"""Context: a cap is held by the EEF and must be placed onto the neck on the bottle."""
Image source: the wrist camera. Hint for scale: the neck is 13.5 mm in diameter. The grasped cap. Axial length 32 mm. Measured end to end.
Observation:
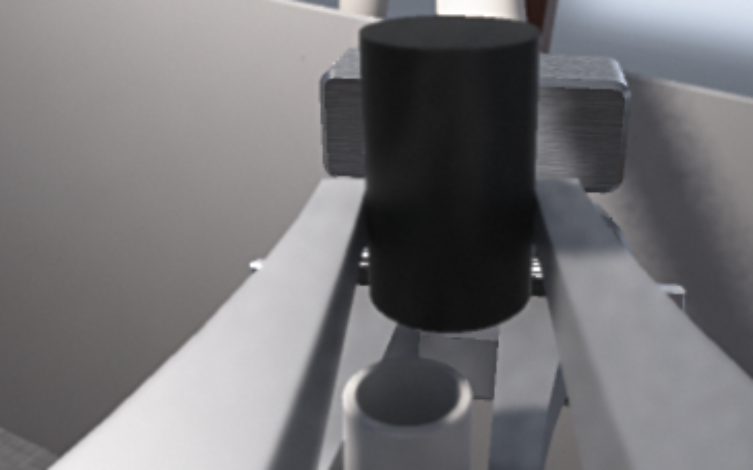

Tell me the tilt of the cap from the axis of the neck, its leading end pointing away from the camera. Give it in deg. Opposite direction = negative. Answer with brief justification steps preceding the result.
Leading end at (450, 289)
30 mm back along its center line: (449, 46)
If it were straight, that would be at (455, 44)
The difference has a component of 1.5 px closer to the camera
At about 1.62 px/mm, that's 1.5 / 1.62 = 0.9 mm
Its tail end leans asin(0.9 / 30) = 2° that way, so its leading end points farther from the camera
So: 2

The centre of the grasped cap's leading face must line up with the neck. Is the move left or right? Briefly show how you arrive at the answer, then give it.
Leading end at (450, 289), neck at (408, 392)
Gap along the axis ≈ 3.8 mm
Pushed straight on, it lands at (449, 317)
Its miss has a component of 40.2 px right
Scale that way ≈ 8.81 px/mm
Offset = 40.2 / 8.81 = 4.6 mm
So: Left

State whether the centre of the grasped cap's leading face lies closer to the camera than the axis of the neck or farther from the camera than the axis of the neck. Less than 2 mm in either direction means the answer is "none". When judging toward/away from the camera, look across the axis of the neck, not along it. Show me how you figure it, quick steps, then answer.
Leading end at (450, 289), neck at (408, 392)
Gap along the axis ≈ 3.8 mm
Pushed straight on, it lands at (449, 317)
Its miss has a component of 74.7 px farther from the camera
Scale that way ≈ 4.94 px/mm
Offset = 74.7 / 4.94 = 15.1 mm
So: Farther

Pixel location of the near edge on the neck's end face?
(405, 435)

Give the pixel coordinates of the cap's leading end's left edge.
(369, 290)

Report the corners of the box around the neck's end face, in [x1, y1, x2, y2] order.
[343, 355, 472, 435]

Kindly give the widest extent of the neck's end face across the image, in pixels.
129 px

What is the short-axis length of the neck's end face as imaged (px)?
79 px

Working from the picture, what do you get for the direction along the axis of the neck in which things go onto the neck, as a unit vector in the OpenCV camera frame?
[-0.02, 0.96, 0.29]
